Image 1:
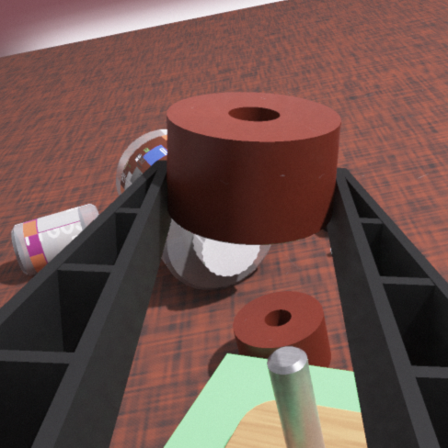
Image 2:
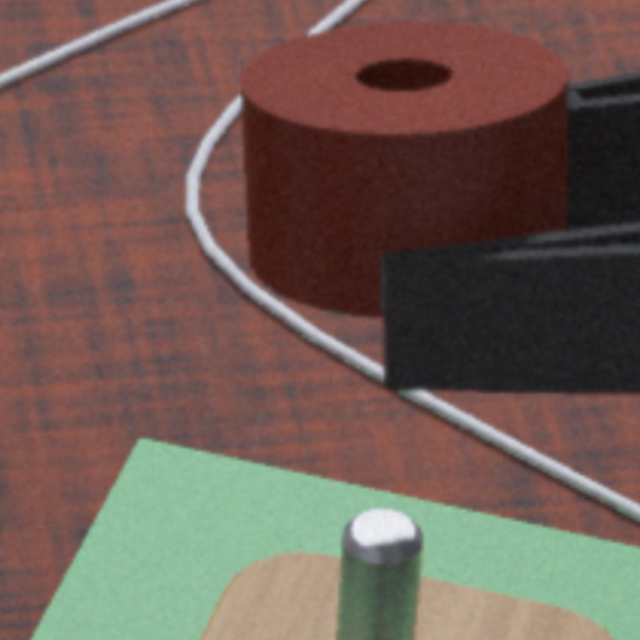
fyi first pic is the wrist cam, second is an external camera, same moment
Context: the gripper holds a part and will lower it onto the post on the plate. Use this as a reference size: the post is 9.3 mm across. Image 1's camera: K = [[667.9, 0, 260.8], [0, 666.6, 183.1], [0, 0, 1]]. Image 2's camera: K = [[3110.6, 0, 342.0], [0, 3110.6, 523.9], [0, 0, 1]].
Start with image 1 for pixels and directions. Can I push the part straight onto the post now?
Not yet. Swing the part's upper end 14° left, pivoting on its leading end. Move the part 0.7 mm right. Then slide it straight on.
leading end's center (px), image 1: (250, 208)
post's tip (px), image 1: (286, 356)
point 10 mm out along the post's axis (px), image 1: (278, 320)
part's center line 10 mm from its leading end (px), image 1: (252, 161)
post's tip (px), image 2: (383, 529)
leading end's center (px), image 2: (407, 255)
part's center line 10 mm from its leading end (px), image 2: (405, 165)
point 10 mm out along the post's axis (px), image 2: (388, 461)
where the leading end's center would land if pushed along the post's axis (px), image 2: (386, 533)
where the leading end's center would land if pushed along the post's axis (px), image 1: (283, 357)
